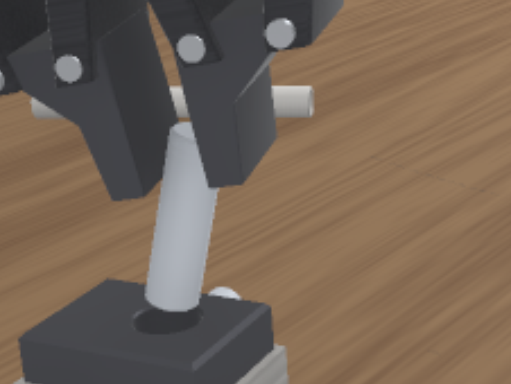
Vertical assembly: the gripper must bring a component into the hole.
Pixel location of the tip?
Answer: (171,300)

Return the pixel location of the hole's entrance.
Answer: (167,318)

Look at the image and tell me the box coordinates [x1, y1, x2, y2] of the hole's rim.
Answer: [132, 303, 201, 333]

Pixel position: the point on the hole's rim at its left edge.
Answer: (132,322)

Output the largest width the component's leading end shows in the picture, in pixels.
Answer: 47 px

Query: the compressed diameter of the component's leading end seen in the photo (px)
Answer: 22 px

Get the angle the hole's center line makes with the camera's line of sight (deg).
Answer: 65.3 deg

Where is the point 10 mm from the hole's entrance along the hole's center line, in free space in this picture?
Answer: (162,269)

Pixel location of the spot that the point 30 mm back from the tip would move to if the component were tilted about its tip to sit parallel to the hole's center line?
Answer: (156,148)

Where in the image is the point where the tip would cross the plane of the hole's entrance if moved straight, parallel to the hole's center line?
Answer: (173,320)

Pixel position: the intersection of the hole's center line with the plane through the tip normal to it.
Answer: (165,298)

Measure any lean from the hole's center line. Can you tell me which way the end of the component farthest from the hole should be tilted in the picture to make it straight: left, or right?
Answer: Left

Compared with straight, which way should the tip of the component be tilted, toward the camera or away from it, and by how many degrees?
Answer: Toward the camera, 5.5°

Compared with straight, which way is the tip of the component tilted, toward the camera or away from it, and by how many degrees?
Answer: Away from the camera, 5.5°

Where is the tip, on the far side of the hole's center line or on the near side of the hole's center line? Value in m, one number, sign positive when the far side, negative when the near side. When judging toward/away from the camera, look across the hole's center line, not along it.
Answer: -0.0013

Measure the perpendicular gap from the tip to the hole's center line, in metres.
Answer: 0.0018 m
